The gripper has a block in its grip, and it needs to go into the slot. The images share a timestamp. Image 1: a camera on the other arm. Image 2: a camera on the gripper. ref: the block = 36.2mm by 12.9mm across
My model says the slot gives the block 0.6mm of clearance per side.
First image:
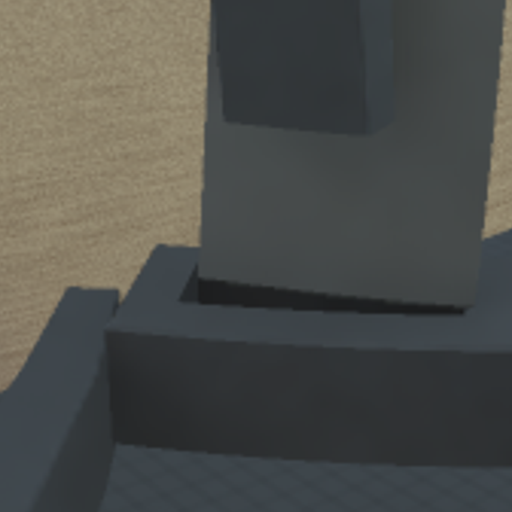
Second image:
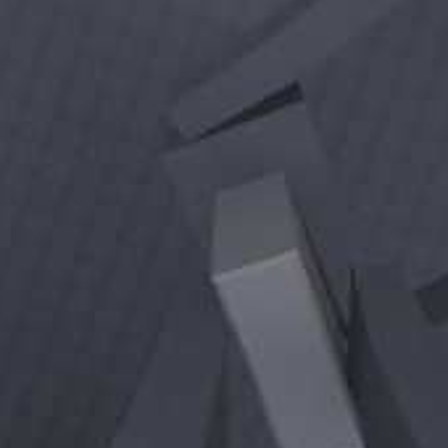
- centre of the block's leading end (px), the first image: [340, 279]
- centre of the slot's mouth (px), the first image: [324, 288]
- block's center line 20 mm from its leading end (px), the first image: [351, 142]
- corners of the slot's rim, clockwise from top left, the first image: [198, 260], [463, 271], [464, 315], [177, 302]
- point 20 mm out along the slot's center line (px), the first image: [326, 151]
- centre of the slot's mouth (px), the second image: [283, 272]
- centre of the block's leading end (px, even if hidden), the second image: [280, 266]
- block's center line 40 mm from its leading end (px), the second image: [292, 355]
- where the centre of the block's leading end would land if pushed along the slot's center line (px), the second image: [279, 263]
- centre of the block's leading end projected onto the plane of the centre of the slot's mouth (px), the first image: [340, 289]

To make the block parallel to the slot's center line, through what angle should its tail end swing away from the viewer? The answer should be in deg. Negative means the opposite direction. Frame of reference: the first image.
0

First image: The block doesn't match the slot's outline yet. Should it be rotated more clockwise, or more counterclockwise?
It should be rotated more counterclockwise.

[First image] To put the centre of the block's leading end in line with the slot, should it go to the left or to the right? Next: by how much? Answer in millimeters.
left, 2.1 mm

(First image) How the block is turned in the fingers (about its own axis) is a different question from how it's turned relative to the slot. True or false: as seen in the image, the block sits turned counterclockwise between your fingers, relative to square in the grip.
True

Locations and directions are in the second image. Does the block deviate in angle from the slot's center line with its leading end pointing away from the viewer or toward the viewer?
away
